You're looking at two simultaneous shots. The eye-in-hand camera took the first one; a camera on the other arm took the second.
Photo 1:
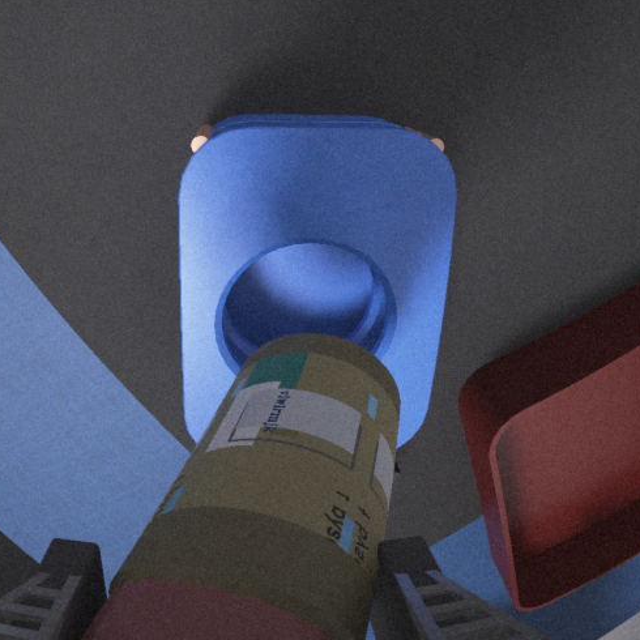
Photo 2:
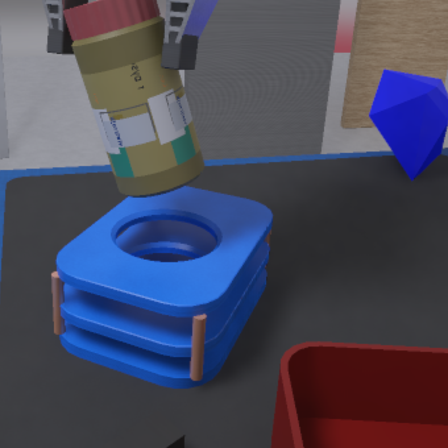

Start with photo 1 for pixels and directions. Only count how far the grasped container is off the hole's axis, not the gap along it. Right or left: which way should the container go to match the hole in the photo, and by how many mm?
Right, 2 mm
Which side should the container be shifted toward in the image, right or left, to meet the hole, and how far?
Right, 2 mm
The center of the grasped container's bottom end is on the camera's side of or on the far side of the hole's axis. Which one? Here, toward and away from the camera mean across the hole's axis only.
far side
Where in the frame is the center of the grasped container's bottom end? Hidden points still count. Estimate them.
[318, 398]
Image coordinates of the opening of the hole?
[307, 325]
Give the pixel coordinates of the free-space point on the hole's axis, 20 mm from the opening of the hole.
[316, 361]
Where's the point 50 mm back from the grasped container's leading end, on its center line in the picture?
[259, 562]
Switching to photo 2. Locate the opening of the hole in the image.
[166, 233]
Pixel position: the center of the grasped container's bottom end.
[162, 180]
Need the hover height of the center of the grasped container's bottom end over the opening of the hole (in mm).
29 mm
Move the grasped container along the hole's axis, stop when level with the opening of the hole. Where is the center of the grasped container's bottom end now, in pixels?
[161, 238]
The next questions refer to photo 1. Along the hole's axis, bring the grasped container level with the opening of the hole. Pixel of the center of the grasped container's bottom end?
[305, 342]
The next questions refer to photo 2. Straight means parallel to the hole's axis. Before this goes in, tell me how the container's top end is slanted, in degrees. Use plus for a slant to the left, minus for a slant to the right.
+18°
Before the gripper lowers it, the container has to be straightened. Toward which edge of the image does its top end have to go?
Right
